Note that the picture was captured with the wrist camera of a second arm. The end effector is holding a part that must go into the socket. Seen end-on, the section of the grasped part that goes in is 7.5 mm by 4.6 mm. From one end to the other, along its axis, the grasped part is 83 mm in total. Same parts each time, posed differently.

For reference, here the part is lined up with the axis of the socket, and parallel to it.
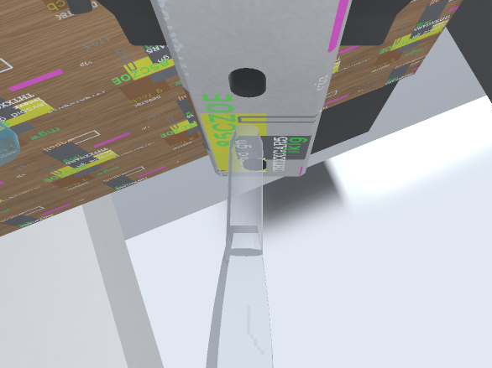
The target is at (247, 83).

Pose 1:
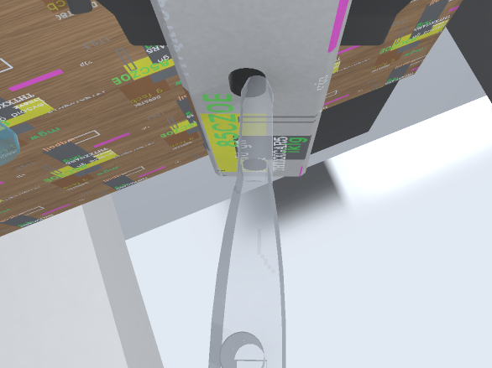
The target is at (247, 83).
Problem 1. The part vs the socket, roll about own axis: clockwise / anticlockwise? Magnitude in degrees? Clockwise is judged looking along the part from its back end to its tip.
0 degrees

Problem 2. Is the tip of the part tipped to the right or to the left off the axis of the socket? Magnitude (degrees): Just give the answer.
right, 1 degree
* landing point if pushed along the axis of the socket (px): (257, 83)
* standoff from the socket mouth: 0.5 mm

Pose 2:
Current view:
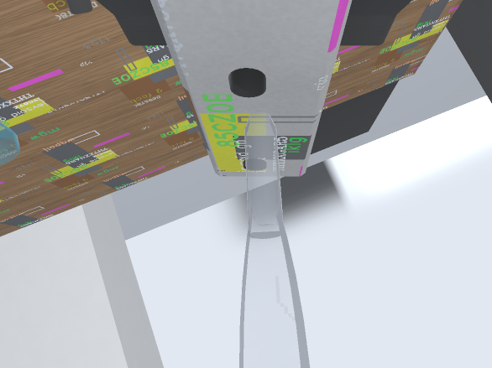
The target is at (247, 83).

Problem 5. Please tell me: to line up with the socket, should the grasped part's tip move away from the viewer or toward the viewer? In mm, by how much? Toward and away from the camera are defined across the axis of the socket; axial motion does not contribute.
toward, 1.9 mm

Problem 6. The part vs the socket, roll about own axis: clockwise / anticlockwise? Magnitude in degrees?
clockwise, 1 degree

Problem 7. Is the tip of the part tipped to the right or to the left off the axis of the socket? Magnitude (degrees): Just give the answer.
left, 3 degrees
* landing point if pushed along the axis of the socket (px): (259, 90)
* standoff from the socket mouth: 5.1 mm

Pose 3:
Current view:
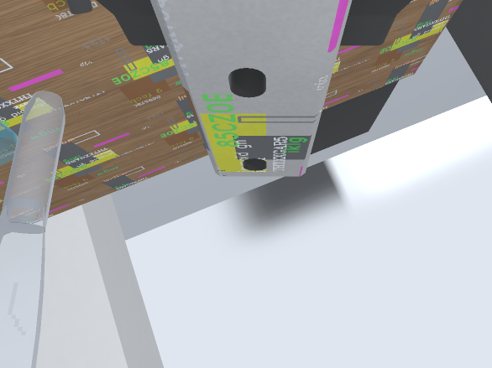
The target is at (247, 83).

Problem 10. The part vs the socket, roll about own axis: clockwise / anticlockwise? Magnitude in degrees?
clockwise, 25 degrees

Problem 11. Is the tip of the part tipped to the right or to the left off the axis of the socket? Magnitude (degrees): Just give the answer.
0 degrees
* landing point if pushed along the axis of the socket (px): (56, 63)
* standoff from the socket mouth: 5.7 mm

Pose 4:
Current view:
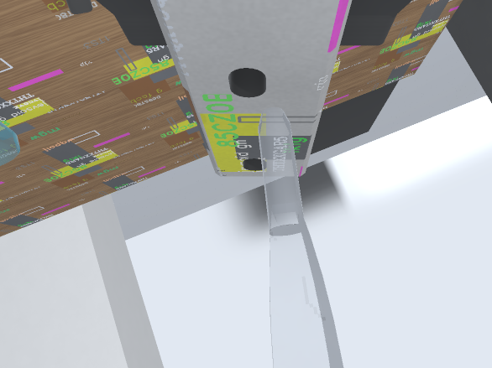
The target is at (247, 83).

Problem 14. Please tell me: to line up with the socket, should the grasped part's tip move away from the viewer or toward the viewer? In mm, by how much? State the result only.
toward, 0.6 mm

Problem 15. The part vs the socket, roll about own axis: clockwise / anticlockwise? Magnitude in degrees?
0 degrees

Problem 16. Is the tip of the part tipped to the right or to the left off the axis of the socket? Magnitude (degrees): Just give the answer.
left, 6 degrees
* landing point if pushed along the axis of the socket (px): (272, 86)
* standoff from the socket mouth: 4.9 mm

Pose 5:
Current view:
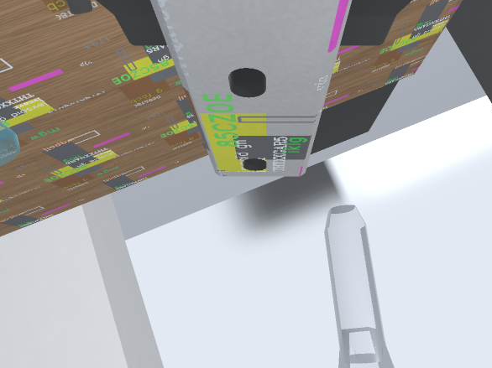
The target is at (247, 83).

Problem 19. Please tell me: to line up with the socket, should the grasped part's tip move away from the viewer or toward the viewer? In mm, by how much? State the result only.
away, 2.6 mm

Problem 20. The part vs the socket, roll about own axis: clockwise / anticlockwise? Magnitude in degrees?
0 degrees

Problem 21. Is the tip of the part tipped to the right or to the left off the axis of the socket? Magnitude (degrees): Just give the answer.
left, 5 degrees
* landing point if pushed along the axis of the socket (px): (333, 71)
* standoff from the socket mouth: 20.0 mm

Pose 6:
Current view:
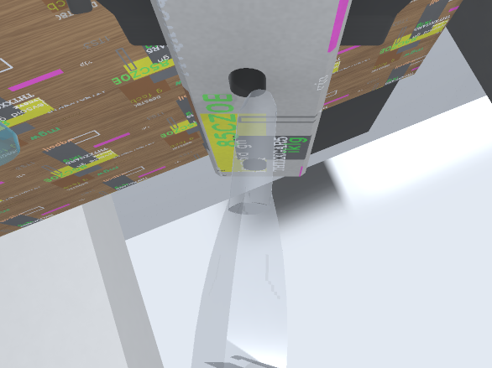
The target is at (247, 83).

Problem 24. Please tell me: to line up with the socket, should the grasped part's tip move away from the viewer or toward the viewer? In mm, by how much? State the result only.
toward, 0.8 mm

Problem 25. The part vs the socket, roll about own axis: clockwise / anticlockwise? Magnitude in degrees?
clockwise, 26 degrees

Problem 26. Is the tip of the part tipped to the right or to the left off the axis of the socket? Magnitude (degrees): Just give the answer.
right, 4 degrees
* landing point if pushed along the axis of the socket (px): (258, 86)
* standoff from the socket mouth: 1.9 mm

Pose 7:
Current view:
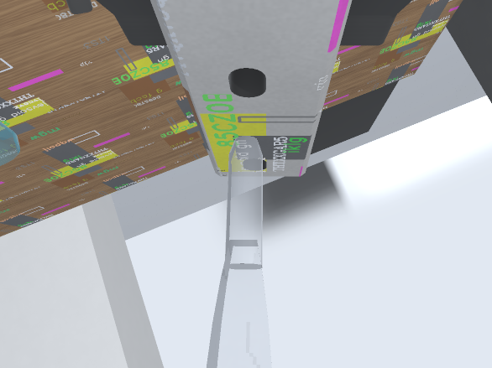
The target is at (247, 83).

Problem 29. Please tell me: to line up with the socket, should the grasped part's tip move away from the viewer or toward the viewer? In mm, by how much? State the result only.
0.0 mm

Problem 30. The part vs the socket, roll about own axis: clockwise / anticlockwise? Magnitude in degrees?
0 degrees

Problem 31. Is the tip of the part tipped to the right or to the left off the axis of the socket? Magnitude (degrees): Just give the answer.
0 degrees
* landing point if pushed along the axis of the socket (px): (247, 83)
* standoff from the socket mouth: 9.6 mm
